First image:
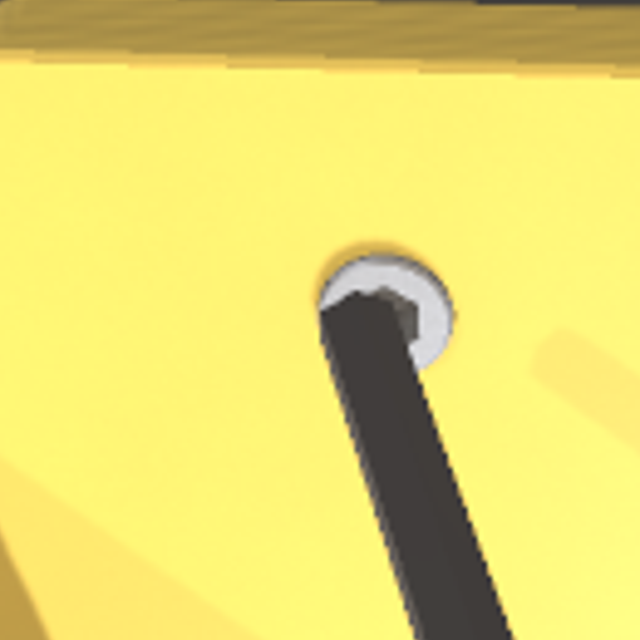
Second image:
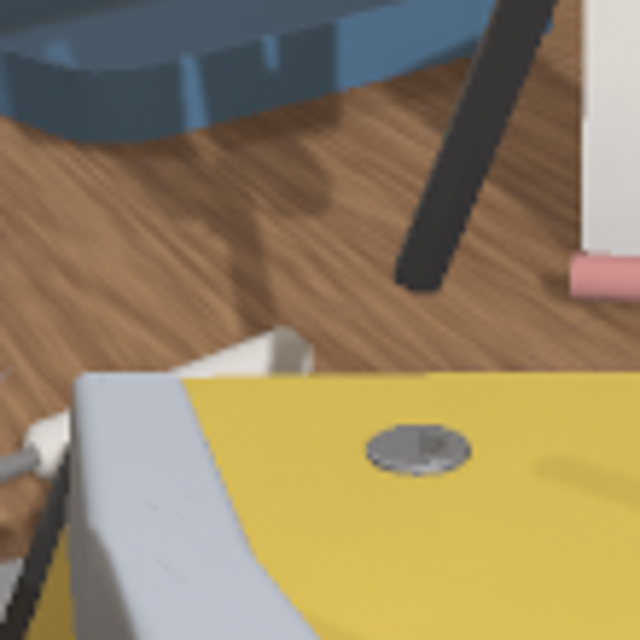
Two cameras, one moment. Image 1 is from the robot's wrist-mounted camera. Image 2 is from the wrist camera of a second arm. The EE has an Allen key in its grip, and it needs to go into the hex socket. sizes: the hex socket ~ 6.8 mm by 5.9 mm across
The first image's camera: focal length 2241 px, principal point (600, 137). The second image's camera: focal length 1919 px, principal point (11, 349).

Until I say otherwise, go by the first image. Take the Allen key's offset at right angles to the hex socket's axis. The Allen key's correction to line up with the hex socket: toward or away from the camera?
Away
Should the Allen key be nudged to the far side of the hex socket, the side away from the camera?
Yes
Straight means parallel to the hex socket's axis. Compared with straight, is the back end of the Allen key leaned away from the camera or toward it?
Away from the camera
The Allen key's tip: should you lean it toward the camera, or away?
away
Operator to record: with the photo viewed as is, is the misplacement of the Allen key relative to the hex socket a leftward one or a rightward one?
Leftward
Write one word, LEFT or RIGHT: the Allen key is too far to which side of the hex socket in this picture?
LEFT
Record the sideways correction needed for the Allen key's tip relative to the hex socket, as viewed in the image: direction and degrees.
Right, 21°
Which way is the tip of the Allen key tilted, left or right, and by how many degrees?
Left, 21 degrees
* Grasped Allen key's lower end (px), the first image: (355, 319)
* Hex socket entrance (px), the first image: (384, 320)
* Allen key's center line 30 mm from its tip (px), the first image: (451, 602)
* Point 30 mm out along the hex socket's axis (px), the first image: (333, 526)
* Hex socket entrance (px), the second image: (417, 443)
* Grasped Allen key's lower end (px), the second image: (414, 281)
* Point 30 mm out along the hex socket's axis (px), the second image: (412, 193)
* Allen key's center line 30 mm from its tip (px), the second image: (505, 52)
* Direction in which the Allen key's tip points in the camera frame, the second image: [-0.20, 0.79, 0.58]
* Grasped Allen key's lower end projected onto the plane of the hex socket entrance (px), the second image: (417, 409)
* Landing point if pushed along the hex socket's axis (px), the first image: (381, 222)
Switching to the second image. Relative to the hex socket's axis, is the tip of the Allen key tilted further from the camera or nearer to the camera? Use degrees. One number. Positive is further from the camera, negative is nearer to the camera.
11
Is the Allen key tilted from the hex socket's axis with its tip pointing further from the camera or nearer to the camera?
Further
